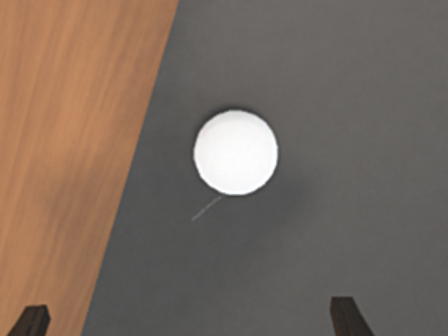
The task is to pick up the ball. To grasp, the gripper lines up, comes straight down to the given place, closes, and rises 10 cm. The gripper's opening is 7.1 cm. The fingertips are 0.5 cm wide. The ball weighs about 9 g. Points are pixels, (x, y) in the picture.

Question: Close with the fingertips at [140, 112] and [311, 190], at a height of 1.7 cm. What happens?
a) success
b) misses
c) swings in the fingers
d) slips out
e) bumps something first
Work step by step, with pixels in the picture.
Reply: Way in: clear.
The fingers overlap it by 1.3 cm from their tips.
Width at the pads: 2.9 cm
Once gripped, the pads press on it about 10° from head-on.
Weight: about 9 g
Center of mass: [235, 153], 0.0 cm horizontally from the middle of where it's gripped
The pads can hold that.
Answer: a
